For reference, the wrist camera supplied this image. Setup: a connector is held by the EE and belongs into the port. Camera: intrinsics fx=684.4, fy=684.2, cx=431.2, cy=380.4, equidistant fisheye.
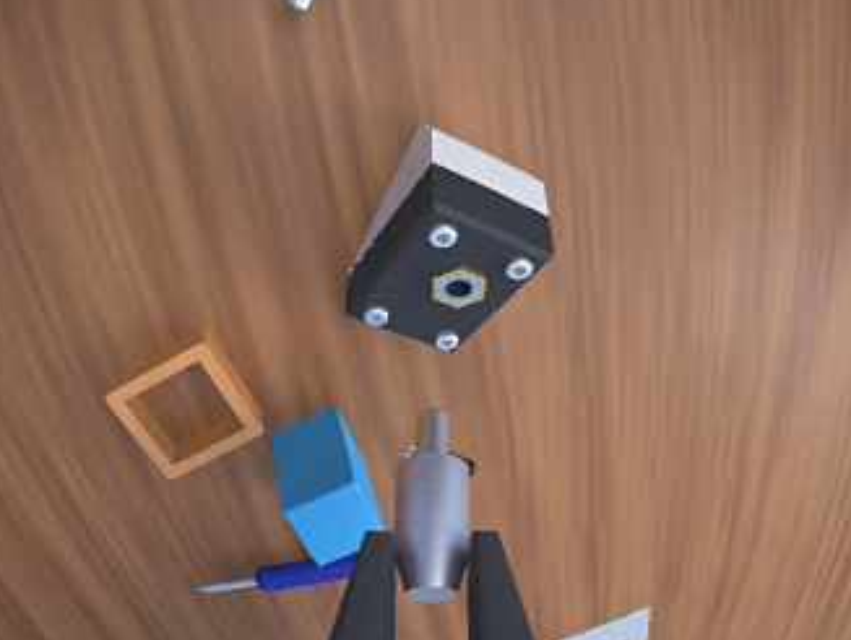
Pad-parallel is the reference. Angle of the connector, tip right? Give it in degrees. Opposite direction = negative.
0
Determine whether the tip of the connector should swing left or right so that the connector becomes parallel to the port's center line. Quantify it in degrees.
0 degrees
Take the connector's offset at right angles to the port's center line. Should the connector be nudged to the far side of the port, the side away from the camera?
Yes
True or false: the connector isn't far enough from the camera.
True
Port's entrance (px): (459, 288)
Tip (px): (432, 414)
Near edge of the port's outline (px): (459, 279)
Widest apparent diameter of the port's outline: 27 px
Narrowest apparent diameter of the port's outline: 18 px
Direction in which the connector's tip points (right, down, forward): [0.01, -0.81, 0.58]
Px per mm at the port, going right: 4.8
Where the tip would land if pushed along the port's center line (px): (432, 268)
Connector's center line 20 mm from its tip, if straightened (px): (432, 521)
